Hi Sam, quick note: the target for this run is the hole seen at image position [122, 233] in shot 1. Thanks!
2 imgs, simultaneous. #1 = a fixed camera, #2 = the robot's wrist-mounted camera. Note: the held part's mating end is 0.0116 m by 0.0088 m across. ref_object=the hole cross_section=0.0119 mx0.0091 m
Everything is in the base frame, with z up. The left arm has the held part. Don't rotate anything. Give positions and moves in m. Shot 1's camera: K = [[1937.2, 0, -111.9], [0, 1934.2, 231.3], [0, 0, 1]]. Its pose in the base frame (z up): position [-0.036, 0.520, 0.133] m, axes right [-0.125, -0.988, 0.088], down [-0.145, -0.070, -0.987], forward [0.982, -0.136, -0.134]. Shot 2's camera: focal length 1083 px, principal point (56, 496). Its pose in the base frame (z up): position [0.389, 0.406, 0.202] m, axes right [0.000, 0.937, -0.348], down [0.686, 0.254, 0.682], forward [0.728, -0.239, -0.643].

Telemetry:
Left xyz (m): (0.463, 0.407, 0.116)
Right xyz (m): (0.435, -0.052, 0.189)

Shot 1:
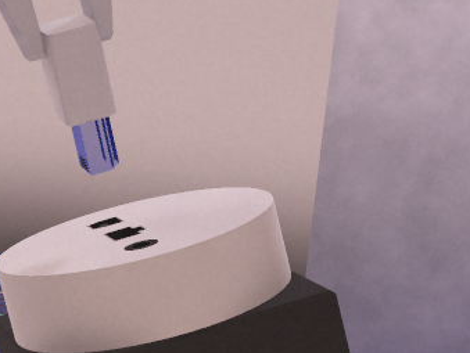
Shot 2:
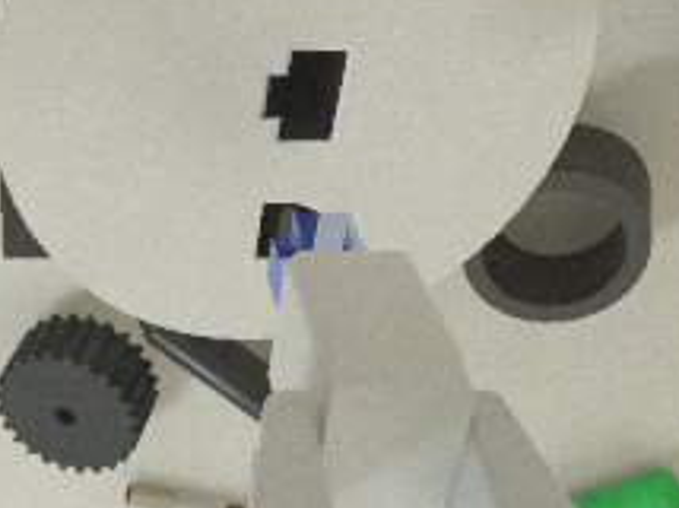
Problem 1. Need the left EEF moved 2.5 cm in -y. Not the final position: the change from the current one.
(0.000, -0.025, 0.000)
